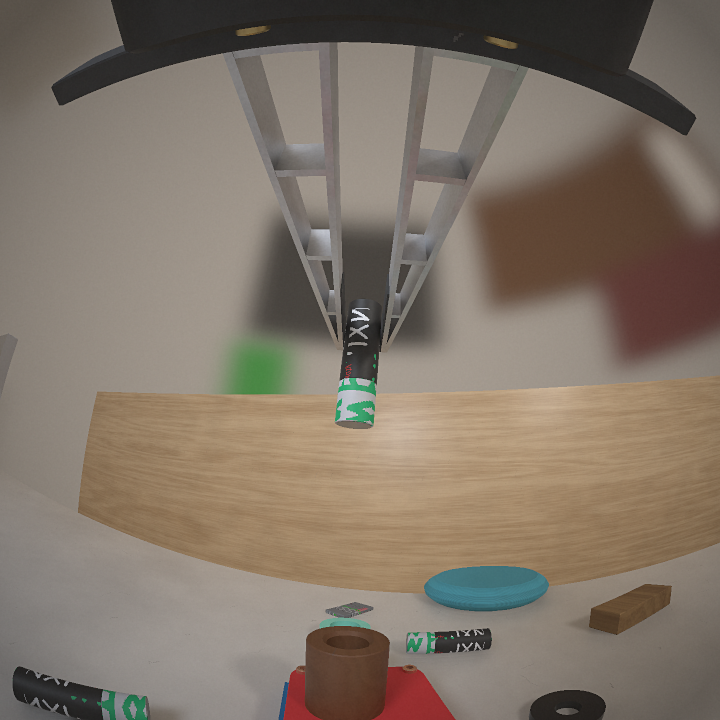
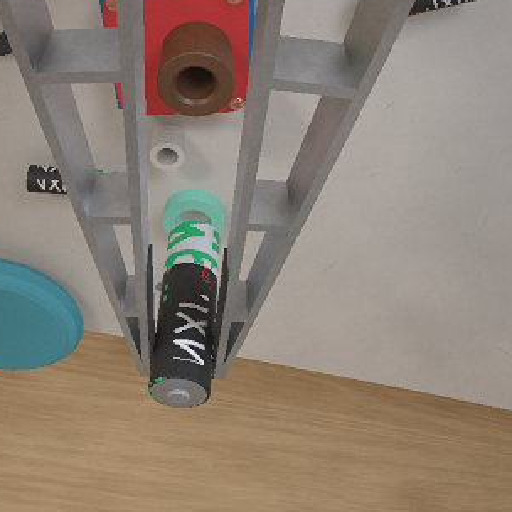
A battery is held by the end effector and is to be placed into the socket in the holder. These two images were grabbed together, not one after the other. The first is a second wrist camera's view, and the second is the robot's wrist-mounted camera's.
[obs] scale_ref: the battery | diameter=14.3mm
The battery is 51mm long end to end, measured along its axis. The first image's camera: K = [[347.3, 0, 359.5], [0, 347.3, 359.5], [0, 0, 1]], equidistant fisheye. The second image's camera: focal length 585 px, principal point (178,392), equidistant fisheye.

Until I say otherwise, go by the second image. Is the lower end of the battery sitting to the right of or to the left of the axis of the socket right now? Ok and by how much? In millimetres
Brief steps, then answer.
Tip at (194,238), socket at (195,85)
Gap along the axis ≈ 79.4 mm
Pushed straight in, it lands at (199,92)
Its miss has a component of 4.8 px right
Scale that way ≈ 2.7 px/mm
Offset = 4.8 / 2.7 = 1.8 mm
Answer: 1.8 mm right
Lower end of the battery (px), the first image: (353,425)
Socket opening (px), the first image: (348,639)
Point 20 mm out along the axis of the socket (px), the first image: (350,589)
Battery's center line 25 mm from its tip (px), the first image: (360,362)
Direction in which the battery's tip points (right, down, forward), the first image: [-0.09, 0.92, -0.38]
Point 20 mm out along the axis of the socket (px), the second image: (194,113)
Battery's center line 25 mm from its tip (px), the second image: (187,307)
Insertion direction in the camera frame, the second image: [0.04, -0.86, 0.50]
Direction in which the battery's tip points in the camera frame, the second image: [0.09, -0.86, 0.50]
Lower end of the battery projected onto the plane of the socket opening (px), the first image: (343,636)
